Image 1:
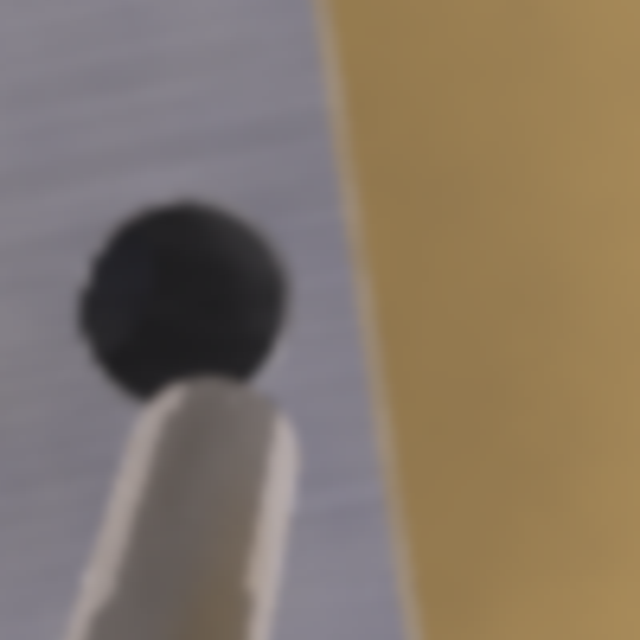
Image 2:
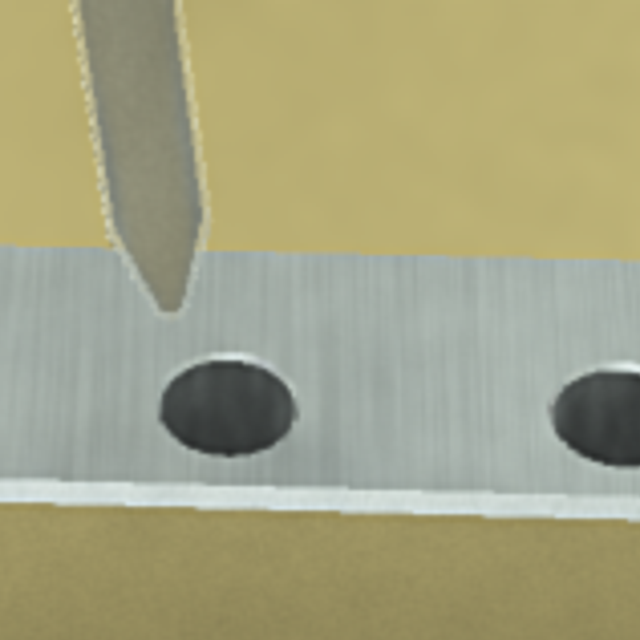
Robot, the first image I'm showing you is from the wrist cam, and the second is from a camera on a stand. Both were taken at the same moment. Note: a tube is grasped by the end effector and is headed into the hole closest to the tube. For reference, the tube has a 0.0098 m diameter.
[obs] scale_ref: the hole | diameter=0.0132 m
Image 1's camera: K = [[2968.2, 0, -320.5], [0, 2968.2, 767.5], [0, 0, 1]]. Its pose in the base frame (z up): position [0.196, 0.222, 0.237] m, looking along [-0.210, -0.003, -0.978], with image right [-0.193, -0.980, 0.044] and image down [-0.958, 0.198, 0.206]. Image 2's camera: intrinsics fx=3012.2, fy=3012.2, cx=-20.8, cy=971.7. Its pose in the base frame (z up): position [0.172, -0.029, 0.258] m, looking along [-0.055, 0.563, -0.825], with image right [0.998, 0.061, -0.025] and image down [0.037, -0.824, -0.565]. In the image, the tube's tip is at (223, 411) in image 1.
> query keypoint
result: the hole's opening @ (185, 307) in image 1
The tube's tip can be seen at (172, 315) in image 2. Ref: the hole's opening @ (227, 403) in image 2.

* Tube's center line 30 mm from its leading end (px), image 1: (180, 591)
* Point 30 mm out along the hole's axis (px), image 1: (302, 336)
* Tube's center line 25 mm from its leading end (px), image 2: (134, 59)
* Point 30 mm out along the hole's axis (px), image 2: (242, 161)
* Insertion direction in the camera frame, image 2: [0.02, 0.56, 0.82]
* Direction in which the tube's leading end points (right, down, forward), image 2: [0.17, 0.79, 0.58]
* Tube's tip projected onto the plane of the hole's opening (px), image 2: (169, 396)
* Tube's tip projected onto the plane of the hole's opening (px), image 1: (187, 397)
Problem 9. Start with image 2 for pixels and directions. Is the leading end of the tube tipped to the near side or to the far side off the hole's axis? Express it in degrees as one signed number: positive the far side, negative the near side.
-19
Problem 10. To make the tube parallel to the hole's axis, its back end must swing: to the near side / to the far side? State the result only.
Near side
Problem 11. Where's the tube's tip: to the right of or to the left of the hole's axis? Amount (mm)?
Left, 5.7 mm
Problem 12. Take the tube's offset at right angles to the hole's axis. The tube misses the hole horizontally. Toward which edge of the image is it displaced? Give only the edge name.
left
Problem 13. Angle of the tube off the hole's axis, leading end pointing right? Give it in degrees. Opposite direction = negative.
10
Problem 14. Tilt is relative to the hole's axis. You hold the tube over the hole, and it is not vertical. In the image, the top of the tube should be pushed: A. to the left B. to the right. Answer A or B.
B
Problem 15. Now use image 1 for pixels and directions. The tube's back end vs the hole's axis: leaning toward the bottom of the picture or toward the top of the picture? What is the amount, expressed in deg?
Down, 13 deg
